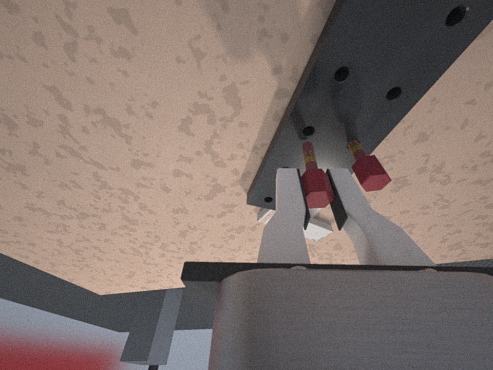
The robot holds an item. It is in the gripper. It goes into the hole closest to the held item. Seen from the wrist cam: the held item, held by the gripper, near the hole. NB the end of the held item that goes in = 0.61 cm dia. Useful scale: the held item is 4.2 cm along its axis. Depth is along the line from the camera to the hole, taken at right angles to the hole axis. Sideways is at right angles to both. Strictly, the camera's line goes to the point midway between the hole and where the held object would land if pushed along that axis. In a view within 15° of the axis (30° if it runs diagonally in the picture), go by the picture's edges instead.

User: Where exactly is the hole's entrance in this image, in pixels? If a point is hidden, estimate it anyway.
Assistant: (308, 131)
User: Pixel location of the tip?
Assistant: (307, 145)
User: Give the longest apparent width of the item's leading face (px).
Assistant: 11 px
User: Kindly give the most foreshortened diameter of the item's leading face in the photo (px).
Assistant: 8 px
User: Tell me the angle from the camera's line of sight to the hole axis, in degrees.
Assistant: 34 degrees
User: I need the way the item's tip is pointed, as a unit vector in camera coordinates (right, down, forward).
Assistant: [0.10, -0.70, 0.71]
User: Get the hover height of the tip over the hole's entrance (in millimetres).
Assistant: 3.9 mm
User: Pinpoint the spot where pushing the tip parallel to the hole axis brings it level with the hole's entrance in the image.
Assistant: (306, 142)
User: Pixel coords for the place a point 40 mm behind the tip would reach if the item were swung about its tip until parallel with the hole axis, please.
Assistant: (324, 197)
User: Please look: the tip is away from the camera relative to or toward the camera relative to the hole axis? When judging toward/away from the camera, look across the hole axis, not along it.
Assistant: Away
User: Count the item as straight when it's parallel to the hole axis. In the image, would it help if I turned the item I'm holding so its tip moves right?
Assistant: No
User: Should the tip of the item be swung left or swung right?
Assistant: It should be swung left.
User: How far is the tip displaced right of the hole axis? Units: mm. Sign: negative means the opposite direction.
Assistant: -3.1
